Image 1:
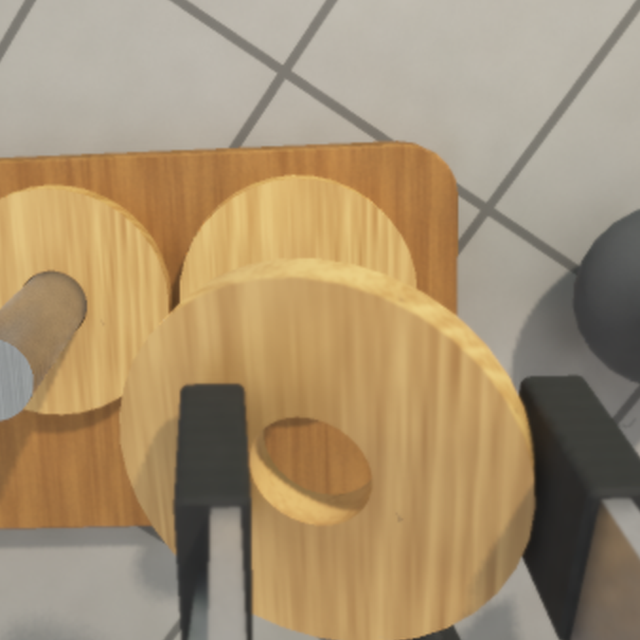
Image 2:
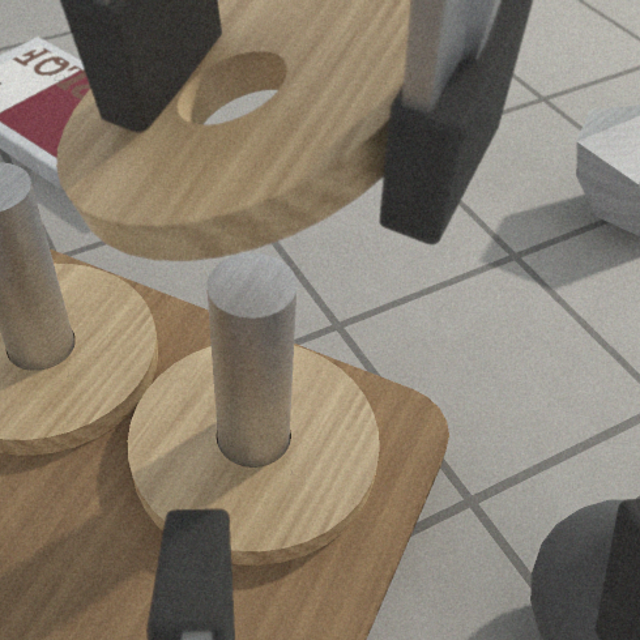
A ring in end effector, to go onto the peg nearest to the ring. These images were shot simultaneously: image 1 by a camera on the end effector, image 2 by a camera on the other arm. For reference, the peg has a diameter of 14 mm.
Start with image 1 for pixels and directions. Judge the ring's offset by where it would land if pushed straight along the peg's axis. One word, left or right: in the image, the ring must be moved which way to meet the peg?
right
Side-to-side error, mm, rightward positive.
-0.8 mm
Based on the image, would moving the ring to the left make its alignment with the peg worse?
Yes
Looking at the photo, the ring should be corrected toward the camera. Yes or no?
No
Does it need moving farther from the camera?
Yes.
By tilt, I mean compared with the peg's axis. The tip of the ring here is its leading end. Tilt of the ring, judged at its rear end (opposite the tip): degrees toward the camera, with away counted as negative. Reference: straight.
-5.5°
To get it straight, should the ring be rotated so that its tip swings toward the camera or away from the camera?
Away from the camera
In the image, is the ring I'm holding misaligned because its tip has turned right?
Yes
